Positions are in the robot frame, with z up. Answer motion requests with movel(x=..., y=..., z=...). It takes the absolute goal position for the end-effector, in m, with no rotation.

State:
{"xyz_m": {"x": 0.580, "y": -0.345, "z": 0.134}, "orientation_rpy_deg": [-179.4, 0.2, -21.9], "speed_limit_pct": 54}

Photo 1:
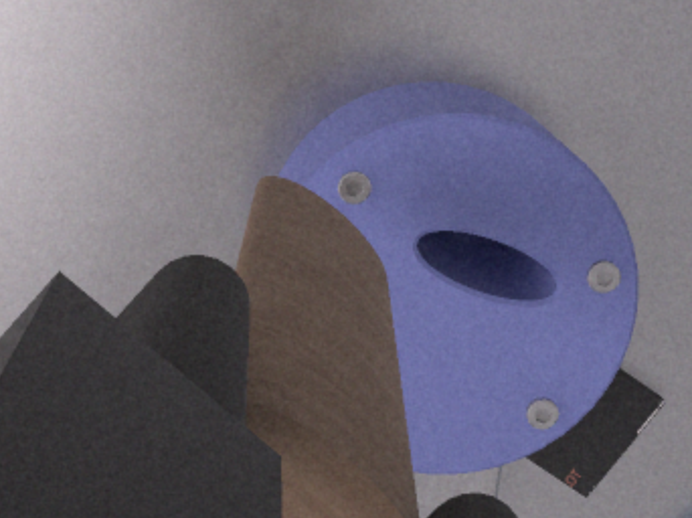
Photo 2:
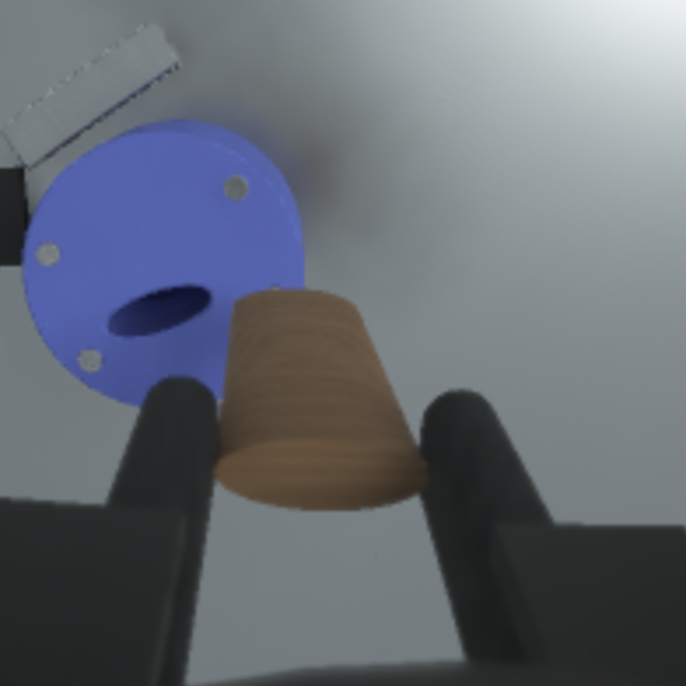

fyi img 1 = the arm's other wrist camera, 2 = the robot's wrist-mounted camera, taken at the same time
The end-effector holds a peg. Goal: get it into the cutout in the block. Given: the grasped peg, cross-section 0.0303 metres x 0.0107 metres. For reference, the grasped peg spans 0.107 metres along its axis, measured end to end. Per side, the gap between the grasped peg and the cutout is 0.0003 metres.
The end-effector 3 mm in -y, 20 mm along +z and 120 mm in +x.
movel(x=0.700, y=-0.348, z=0.154)
